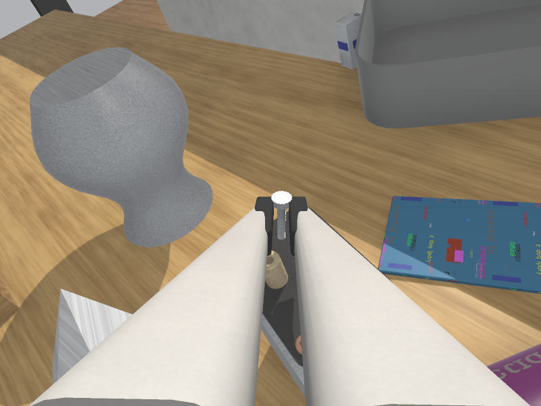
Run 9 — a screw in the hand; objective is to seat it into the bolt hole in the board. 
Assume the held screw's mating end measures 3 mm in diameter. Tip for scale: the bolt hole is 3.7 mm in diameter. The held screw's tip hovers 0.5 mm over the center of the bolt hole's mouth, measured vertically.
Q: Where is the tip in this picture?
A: [281, 237]
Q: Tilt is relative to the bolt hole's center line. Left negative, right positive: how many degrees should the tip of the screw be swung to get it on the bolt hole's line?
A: 15.9°
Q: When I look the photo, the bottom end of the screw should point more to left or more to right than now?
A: right
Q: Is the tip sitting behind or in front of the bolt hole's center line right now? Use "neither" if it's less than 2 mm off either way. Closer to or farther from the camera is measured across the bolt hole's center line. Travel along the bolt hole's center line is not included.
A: behind
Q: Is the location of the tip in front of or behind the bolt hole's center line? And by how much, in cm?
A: 0.69 cm behind
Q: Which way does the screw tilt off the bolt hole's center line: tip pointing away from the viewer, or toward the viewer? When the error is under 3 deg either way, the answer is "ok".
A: ok
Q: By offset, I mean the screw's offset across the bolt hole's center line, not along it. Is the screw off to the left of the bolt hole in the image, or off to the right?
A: It's off to the right.
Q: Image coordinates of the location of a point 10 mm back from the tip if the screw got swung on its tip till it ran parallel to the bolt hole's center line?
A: [274, 219]
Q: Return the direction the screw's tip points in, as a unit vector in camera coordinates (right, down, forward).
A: [0.02, 0.77, 0.64]
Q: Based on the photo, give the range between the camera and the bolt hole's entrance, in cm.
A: 15.1 cm
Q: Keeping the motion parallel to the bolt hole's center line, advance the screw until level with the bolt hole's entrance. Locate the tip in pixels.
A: [281, 237]
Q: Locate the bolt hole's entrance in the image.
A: [268, 259]
